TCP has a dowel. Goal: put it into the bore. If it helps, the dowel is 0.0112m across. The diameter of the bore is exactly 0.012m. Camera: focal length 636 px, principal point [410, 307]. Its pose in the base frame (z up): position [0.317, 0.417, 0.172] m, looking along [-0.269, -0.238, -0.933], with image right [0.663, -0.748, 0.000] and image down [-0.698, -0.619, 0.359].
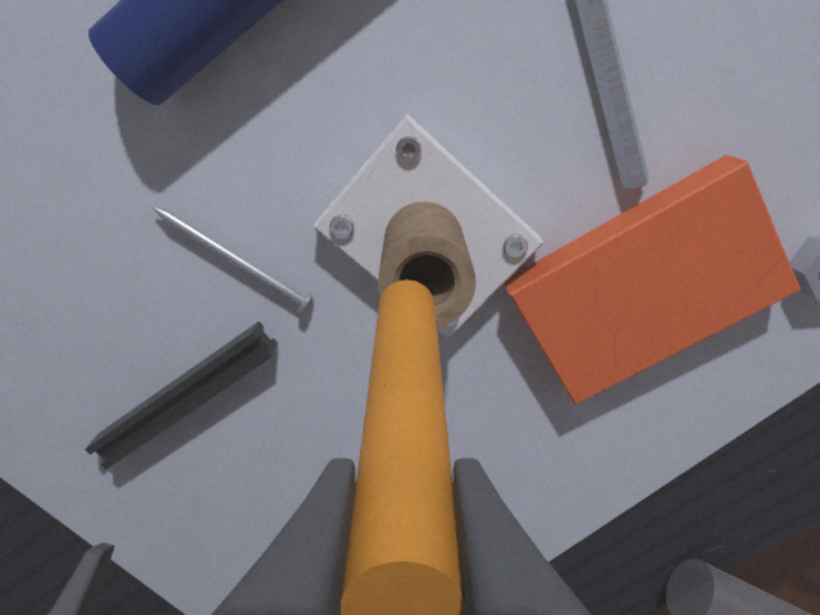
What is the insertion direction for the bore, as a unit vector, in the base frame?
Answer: [0.00, 0.00, -1.00]
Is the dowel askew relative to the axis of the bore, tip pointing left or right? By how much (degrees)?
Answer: 0 degrees
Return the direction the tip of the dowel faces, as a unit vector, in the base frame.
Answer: [0.00, 0.00, -1.00]
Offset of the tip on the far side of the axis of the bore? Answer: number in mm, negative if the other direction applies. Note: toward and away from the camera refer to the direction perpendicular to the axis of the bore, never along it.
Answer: 2.1
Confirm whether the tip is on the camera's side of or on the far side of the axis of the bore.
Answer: Far side
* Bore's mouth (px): [426, 283]
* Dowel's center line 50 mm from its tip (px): [404, 445]
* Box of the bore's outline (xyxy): [398, 256, 455, 310]
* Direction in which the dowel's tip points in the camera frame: [0.00, -0.36, 0.93]
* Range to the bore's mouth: 13.5 cm
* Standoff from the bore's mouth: 7.4 mm
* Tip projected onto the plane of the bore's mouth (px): [406, 294]
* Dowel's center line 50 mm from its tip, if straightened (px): [404, 445]
